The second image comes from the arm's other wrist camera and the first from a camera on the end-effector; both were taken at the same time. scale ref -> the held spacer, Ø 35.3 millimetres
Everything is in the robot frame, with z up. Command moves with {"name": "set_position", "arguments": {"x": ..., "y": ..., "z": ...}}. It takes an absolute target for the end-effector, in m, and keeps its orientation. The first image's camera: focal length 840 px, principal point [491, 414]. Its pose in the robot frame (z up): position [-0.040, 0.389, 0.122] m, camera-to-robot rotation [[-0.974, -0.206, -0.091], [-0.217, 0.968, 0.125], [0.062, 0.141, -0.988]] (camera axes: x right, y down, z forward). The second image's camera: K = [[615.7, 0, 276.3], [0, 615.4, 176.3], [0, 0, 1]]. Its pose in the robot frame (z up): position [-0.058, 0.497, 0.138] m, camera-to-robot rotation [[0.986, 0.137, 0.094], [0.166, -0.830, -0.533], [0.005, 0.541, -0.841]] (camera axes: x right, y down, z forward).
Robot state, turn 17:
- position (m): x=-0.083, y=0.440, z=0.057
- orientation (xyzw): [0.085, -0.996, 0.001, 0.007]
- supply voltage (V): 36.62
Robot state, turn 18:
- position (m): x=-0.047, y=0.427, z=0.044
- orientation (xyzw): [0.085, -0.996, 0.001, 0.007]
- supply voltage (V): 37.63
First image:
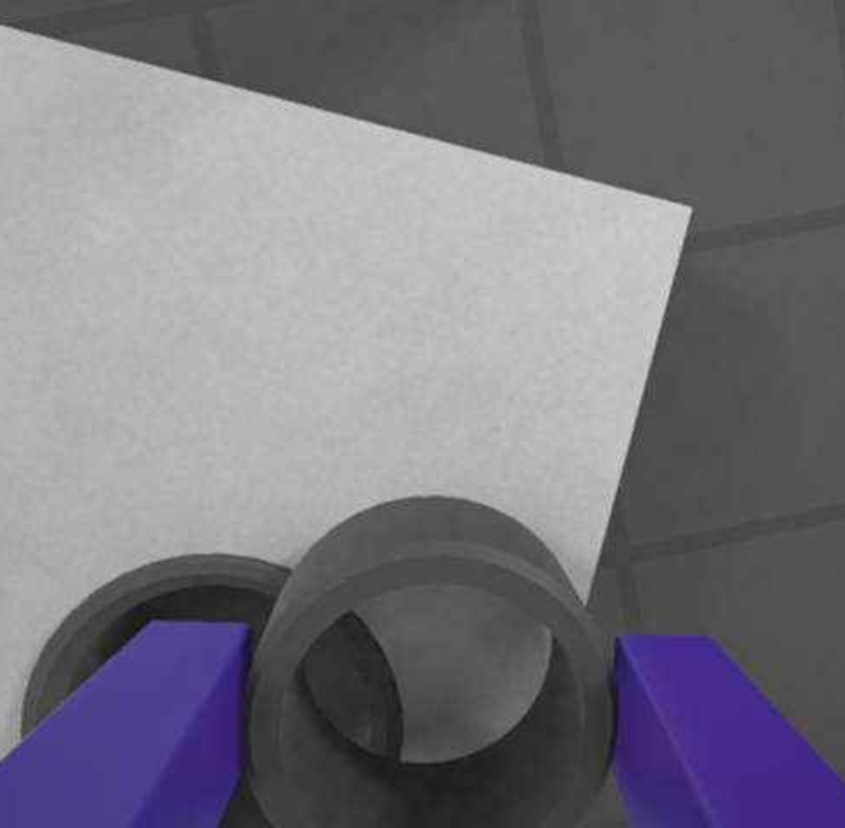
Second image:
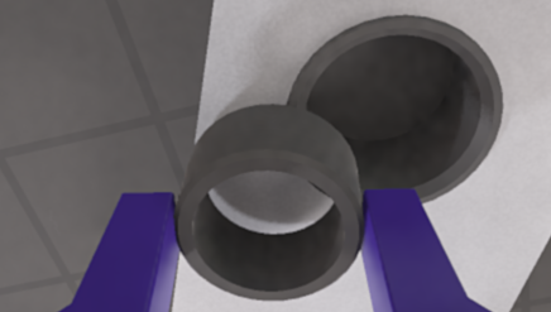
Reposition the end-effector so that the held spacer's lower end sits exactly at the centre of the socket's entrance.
{"name": "set_position", "arguments": {"x": -0.025, "y": 0.443, "z": 0.043}}
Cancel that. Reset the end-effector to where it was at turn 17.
{"name": "set_position", "arguments": {"x": -0.083, "y": 0.440, "z": 0.057}}
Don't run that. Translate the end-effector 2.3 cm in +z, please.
{"name": "set_position", "arguments": {"x": -0.047, "y": 0.427, "z": 0.067}}
